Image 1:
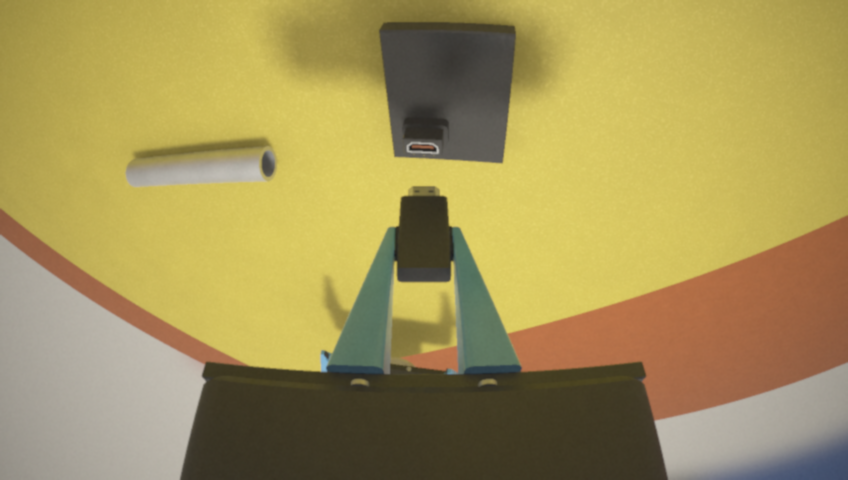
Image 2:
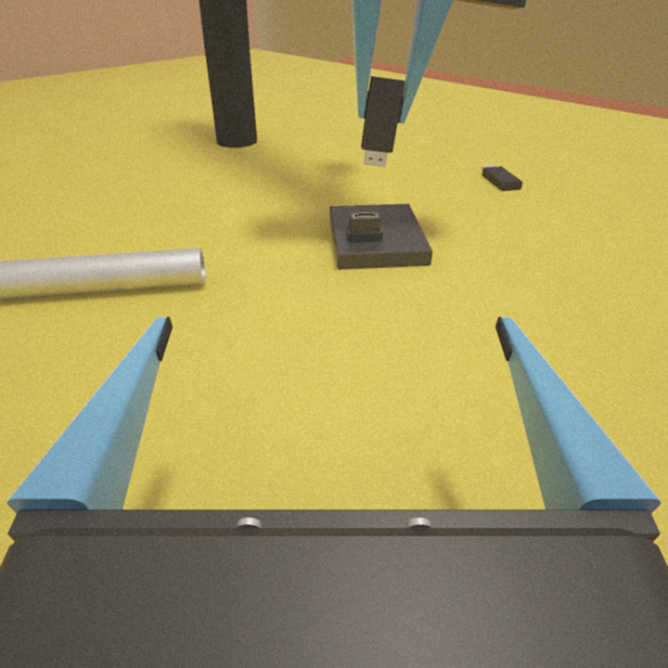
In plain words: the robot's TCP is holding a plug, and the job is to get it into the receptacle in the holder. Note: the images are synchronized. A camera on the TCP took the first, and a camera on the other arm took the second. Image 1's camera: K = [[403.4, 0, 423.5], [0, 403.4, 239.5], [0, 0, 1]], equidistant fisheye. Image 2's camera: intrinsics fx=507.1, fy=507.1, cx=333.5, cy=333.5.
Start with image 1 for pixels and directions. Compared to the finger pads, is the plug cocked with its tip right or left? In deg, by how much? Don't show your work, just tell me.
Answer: 0°

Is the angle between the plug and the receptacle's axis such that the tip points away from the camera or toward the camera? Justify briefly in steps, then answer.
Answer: Tip at (423, 189)
30 mm back along its center line: (423, 236)
If it were straight, that would be at (414, 242)
The difference has a component of 6.5 px toward the camera
At about 1.54 px/mm, that's 6.5 / 1.54 = 4.2 mm
Its rear end leans asin(4.2 / 30) = 8° that way, so its tip points away from the camera
Final answer: Away

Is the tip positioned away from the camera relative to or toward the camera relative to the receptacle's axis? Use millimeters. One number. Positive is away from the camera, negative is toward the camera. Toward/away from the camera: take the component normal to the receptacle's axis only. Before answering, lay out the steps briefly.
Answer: Image 1: tip at (423, 189), receptacle at (422, 147)
Image 2: tip at (374, 165), receptacle at (364, 215)
Let g be the gap along the axis, d the offset away from image 1's camera, and s the offset to the right in image 1
s ≈ 4.7 mm
In image 1 it looks 18.1 mm out along the axis: 0.64 g + 0.77 d - 0.01 s = 18.1
In image 2 it looks 30.7 mm out along the axis: 0.92 g - 0.4 d - 0.02 s = 30.7
Solving: g = 32.1 mm, d = -3.1 mm
Final answer: -3.1

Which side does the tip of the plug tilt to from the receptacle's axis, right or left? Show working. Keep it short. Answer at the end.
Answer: Tip at (423, 189)
30 mm back along its center line: (423, 236)
If it were straight, that would be at (414, 242)
The difference has a component of 8.5 px right
At about 2.53 px/mm, that's 8.5 / 2.53 = 3.4 mm
Its rear end leans asin(3.4 / 30) = 7° that way, so its tip points left
Final answer: Left

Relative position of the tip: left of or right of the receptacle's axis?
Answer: Right

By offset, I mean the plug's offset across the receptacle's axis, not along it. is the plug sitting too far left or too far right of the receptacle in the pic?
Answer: too far right

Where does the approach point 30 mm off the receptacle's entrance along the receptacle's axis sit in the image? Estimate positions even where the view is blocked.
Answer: (413, 188)

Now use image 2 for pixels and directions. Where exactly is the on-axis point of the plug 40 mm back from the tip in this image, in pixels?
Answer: (385, 96)

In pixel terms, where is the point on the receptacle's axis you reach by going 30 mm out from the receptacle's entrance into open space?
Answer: (366, 170)

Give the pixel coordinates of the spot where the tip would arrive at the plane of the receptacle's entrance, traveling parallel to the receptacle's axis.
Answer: (372, 213)

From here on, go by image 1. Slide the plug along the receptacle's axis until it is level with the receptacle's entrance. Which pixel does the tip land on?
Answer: (432, 144)
